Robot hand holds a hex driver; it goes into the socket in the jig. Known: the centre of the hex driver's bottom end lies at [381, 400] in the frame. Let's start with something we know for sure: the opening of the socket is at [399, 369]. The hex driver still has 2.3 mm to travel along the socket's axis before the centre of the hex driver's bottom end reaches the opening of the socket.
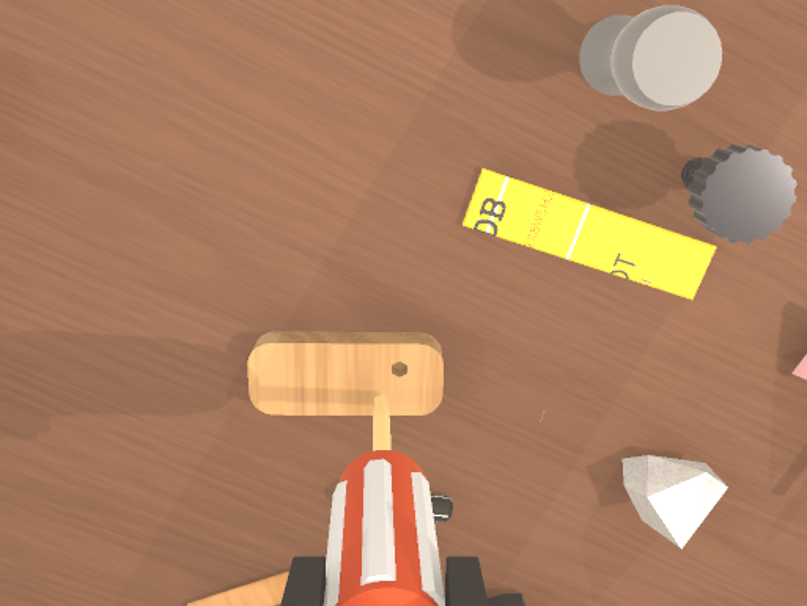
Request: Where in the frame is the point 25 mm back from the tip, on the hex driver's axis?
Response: [381, 435]

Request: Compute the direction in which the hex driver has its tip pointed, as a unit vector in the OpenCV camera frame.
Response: [-0.05, -0.25, 0.97]

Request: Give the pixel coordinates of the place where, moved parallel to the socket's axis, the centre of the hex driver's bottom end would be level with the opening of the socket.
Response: [381, 397]

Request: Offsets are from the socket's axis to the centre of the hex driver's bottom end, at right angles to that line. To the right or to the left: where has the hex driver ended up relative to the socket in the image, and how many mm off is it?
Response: To the left, 5 mm

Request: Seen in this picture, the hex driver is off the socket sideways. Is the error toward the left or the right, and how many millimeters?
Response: Toward the left, 5 mm

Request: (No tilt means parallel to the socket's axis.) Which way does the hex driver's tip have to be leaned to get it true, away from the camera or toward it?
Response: Toward

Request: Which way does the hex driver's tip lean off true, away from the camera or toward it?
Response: Away

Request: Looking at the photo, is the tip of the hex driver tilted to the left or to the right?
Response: To the left.

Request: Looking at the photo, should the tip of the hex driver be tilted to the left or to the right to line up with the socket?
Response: To the right.

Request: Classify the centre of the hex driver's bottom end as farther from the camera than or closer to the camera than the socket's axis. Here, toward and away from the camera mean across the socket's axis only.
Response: Farther

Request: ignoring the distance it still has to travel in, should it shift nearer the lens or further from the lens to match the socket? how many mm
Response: nearer the lens, 9 mm

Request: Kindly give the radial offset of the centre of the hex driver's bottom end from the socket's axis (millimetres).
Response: 11
